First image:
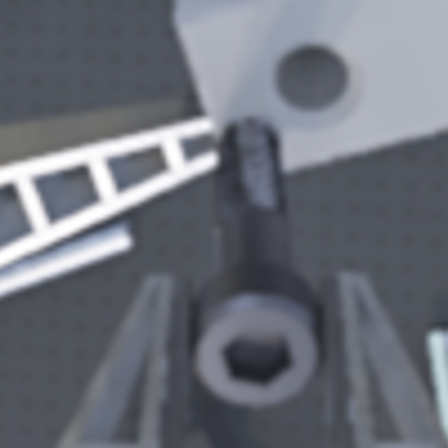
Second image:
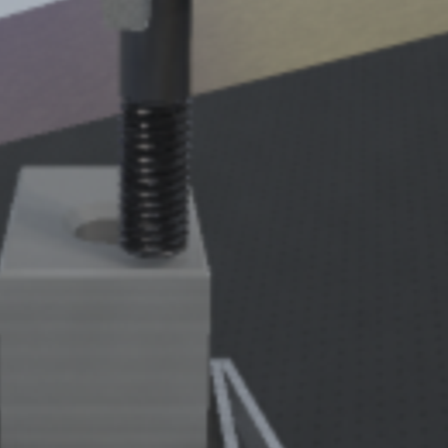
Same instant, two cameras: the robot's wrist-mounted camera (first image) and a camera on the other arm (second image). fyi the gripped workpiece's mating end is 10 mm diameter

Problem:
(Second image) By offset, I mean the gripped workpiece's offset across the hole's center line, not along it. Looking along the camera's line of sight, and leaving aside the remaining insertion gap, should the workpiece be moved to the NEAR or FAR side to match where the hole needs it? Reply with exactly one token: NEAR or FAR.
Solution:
FAR
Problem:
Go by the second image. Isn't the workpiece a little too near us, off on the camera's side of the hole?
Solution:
Yes
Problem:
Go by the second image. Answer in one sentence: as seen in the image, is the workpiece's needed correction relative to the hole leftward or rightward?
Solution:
Its needed correction is leftward.
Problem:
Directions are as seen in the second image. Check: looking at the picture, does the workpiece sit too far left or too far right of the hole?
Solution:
Too far right
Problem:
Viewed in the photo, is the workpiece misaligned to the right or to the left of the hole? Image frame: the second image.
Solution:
Right
